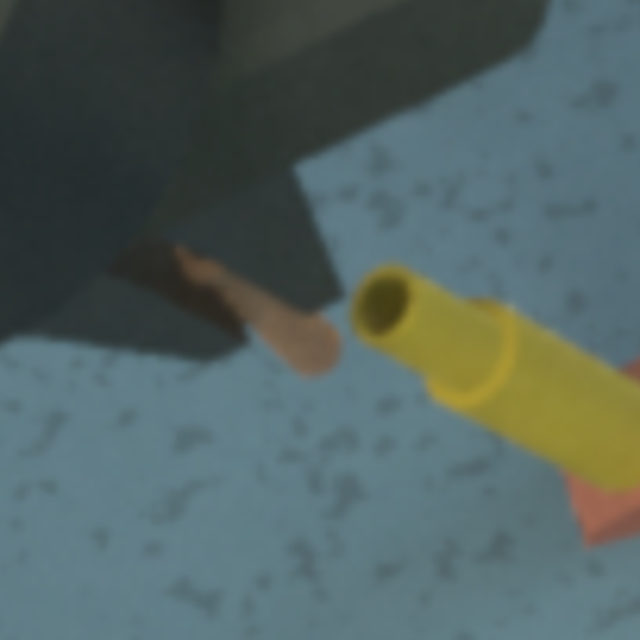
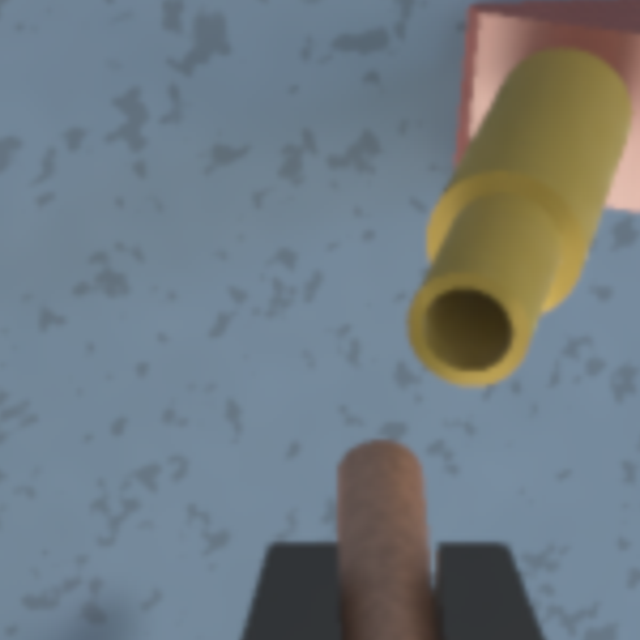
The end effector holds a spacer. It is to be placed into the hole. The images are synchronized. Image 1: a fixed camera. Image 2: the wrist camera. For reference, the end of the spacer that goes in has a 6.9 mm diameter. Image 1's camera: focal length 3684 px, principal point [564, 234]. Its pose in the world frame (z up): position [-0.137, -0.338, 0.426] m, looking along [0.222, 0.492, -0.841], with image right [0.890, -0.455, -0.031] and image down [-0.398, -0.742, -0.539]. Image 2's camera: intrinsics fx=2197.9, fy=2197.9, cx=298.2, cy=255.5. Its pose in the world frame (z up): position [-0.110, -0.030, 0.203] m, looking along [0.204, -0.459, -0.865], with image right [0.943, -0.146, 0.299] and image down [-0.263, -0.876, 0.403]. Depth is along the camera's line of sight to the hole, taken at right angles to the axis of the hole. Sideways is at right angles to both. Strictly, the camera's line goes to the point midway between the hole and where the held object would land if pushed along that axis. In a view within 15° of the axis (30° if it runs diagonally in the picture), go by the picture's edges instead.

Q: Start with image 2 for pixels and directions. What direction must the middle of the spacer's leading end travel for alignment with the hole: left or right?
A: Right
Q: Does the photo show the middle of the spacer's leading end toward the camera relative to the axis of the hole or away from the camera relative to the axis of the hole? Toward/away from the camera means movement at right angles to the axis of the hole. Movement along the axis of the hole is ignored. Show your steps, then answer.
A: Image 2: tip at [379, 476], hole at [467, 330]
Image 1: tip at [314, 349], hole at [384, 304]
Let g be the gap along the axis, d the offset away from image 2's camera, and s the offset to the right in image 2
s ≈ -1.6 mm
In image 2 it looks 13.3 mm out along the axis: 0.45 g + 0.89 d + 0.01 s = 13.3
In image 1 it looks 4.5 mm out along the axis: 0.66 g - 0.44 d - 0.61 s = 4.5
Solving: g = 11.5 mm, d = 9.2 mm
So: Away
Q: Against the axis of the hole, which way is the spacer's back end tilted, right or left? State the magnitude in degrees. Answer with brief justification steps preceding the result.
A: Tip at [379, 476]
20 mm back along its center line: [388, 634]
If it were straight, that would be at [317, 609]
The difference has a component of 75.0 px right
At about 14.19 px/mm, that's 75.0 / 14.19 = 5.3 mm
Its back end leans asin(5.3 / 20) = 15° that way, so its tip points left
So: Right, 15 deg
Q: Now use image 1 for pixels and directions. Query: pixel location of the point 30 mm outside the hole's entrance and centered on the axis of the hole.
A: [230, 219]
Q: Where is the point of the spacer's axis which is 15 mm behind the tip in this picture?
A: [267, 300]
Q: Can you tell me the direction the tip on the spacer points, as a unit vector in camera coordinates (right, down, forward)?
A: [0.30, 0.39, 0.87]
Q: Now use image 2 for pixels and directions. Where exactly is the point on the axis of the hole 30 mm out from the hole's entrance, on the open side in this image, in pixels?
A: [388, 508]
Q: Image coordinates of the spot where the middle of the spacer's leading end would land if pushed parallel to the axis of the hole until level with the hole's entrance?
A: [409, 411]
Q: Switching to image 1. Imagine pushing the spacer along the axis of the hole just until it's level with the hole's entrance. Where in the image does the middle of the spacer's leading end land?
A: [372, 380]
